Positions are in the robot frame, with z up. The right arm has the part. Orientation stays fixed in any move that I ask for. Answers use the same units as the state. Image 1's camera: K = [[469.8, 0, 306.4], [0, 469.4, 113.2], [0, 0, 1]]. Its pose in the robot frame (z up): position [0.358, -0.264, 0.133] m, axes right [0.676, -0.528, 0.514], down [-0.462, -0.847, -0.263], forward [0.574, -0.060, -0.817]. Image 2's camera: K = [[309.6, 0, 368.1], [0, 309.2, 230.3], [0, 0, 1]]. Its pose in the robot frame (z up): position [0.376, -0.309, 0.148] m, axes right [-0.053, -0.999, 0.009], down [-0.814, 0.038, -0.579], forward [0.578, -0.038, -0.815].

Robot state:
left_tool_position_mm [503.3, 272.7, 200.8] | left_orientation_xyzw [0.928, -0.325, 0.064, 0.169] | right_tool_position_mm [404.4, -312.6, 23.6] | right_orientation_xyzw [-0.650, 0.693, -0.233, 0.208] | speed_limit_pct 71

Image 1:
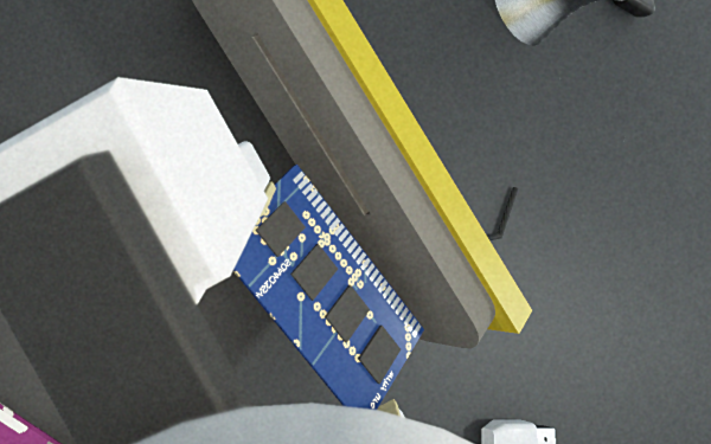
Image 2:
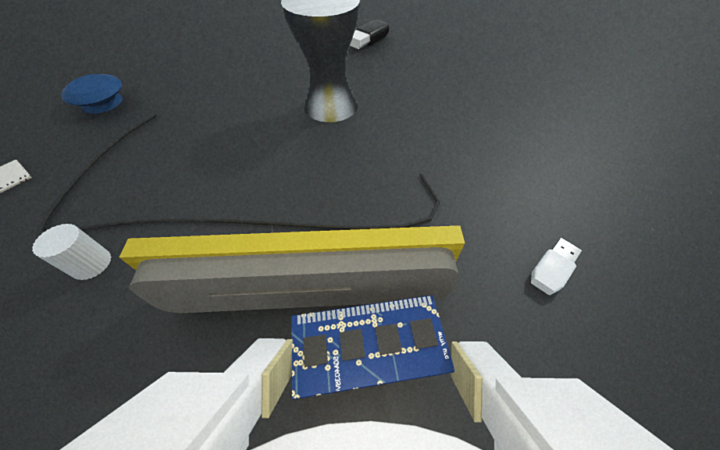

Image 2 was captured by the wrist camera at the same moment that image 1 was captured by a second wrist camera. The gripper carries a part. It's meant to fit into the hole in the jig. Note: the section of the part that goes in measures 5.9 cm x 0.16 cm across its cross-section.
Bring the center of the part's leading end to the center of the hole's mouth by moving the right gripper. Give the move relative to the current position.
[8.6, 35.0, -1.1]
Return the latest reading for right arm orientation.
[-0.650, 0.693, -0.233, 0.208]
